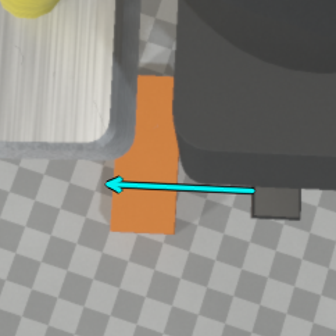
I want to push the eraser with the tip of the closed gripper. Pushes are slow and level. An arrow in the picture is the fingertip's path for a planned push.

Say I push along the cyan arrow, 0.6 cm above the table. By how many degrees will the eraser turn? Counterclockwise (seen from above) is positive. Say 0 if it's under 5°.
-46
